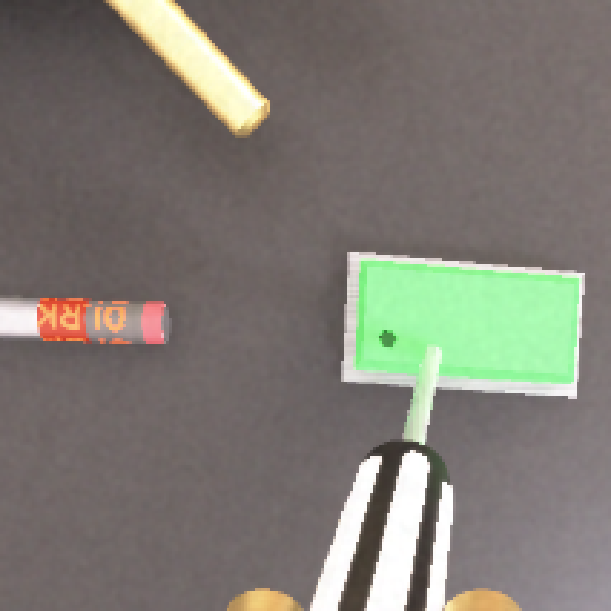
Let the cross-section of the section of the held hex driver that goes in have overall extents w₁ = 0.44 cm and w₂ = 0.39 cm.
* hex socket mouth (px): (387, 338)
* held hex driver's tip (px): (433, 352)
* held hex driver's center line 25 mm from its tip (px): (426, 383)
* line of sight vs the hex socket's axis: 5 degrees
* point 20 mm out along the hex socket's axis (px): (388, 331)
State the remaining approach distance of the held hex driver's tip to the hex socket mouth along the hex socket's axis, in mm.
Hard to tell when looking along the axis: about 0 to 8 mm. A side view would help.
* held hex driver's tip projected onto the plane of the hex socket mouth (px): (432, 352)
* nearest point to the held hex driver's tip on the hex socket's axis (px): (387, 338)
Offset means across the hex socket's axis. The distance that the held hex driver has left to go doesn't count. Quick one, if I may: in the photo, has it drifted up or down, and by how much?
Down, 3.4 mm
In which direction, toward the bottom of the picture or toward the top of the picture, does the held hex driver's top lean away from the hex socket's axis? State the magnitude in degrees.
21 degrees down
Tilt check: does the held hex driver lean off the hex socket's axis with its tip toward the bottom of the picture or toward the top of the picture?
up
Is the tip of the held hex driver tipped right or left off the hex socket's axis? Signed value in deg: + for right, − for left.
7
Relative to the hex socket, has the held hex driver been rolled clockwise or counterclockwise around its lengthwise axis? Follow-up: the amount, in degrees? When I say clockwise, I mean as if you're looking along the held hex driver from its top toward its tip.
Hard to tell from this view: somewhere between 22 degrees clockwise and 16 degrees counterclockwise. A closer look or another angle would help.
